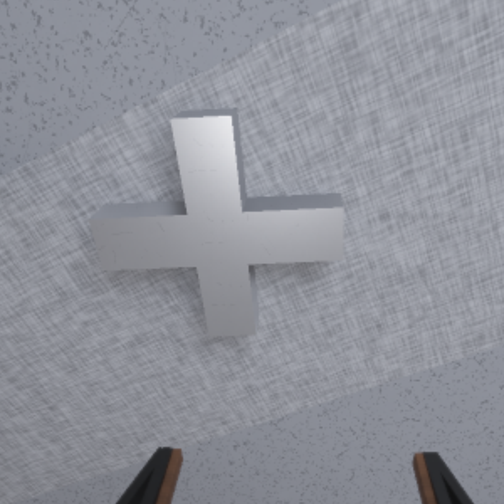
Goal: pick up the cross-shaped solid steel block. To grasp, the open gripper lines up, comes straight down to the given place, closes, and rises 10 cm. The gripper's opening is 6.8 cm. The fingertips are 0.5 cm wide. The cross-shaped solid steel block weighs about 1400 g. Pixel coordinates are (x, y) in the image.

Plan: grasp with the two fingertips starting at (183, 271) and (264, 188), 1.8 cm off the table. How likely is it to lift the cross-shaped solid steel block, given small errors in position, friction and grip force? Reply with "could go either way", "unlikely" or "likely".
likely
